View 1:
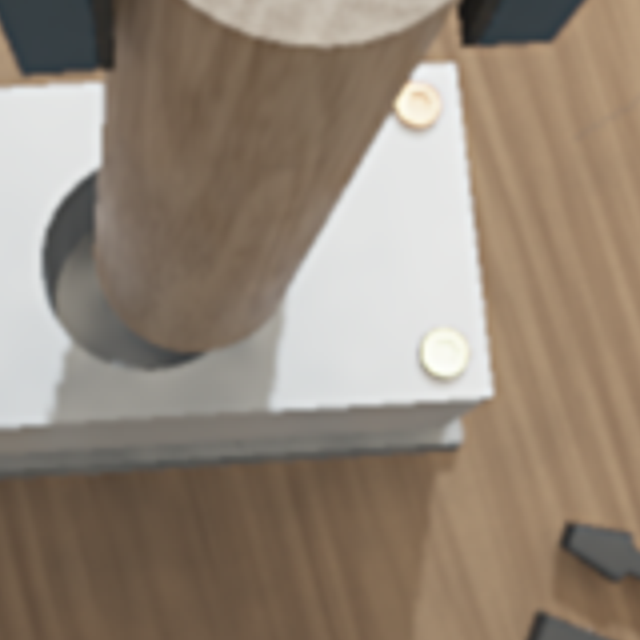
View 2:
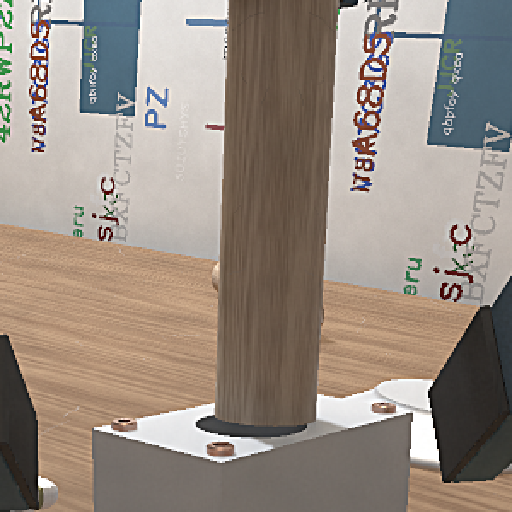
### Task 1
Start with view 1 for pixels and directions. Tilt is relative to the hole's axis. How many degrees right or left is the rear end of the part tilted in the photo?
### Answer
3° right.

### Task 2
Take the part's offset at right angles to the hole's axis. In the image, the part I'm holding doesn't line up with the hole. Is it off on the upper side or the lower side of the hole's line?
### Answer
upper

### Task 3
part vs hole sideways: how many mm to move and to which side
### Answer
6 mm, left

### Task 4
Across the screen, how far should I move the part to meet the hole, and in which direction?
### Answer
6 mm to the left
